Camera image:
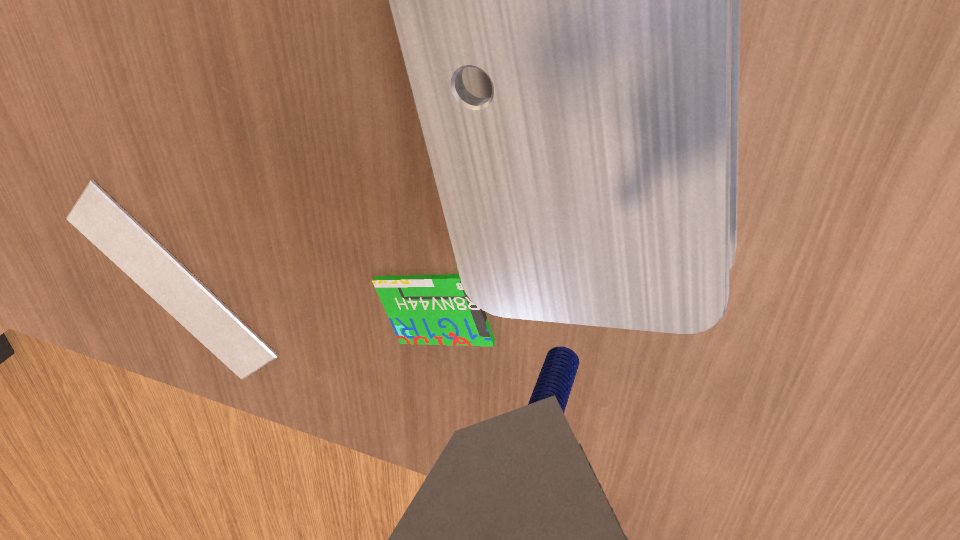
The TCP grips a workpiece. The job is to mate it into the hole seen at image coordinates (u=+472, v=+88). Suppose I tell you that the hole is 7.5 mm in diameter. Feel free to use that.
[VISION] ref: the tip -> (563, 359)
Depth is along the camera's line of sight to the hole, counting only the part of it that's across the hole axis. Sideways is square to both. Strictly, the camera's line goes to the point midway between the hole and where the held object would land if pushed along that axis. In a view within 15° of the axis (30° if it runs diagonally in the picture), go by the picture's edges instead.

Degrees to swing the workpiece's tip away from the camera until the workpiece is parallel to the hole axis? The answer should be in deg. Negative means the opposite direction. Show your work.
Tip at (563, 359)
10 mm back along its center line: (550, 396)
If it were straight, that would be at (546, 400)
The difference has a component of 5.2 px toward the camera
At about 4.11 px/mm, that's 5.2 / 4.11 = 1.3 mm
Its rear end leans asin(1.3 / 10) = 7° that way, so its tip points away from the camera
So: -7
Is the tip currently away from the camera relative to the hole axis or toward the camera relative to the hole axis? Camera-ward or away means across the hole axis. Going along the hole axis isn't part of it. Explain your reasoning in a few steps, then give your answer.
Tip at (563, 359), hole at (472, 88)
Gap along the axis ≈ 28.5 mm
Pushed straight in, it lands at (601, 265)
Its miss has a component of 82.4 px away from the camera
Scale that way ≈ 4.29 px/mm
Offset = 82.4 / 4.29 = 19.2 mm
So: Away
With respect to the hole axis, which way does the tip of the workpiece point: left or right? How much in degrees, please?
0°
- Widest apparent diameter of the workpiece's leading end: 34 px
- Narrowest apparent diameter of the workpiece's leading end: 25 px
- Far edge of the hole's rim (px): (464, 103)
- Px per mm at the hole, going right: 5.4
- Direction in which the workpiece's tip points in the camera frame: [0.30, -0.50, 0.81]
